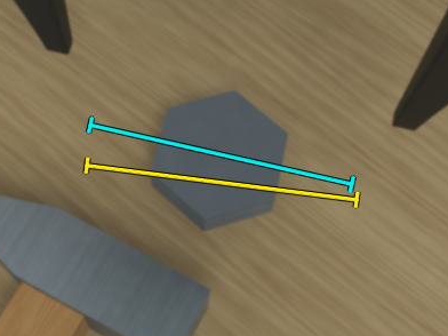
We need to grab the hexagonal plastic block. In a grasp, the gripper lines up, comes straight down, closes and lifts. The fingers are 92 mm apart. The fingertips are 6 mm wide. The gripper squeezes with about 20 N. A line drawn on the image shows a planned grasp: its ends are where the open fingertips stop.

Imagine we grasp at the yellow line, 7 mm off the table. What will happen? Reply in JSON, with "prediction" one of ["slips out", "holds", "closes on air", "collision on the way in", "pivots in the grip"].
{"prediction": "holds"}
